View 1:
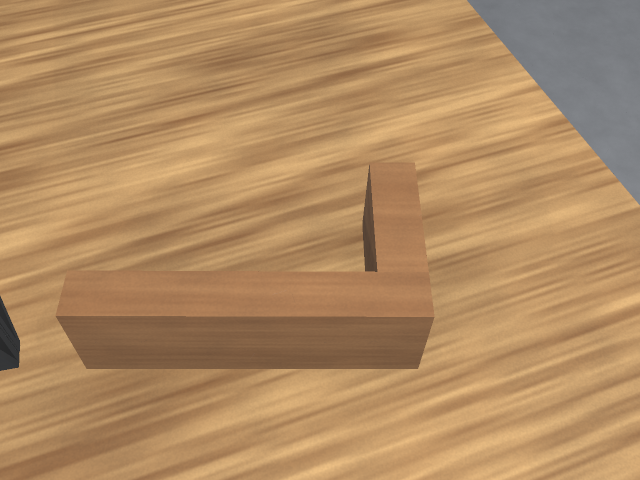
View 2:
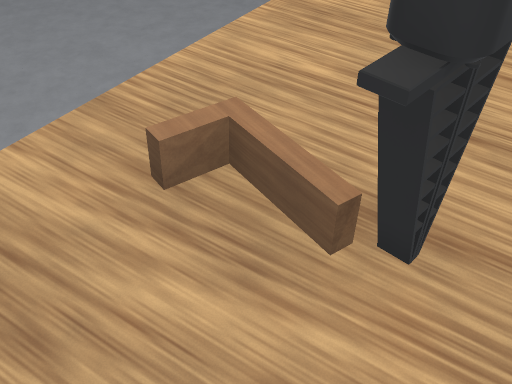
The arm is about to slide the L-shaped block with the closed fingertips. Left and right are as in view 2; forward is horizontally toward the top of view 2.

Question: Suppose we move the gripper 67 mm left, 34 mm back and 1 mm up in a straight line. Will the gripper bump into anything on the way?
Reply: No.
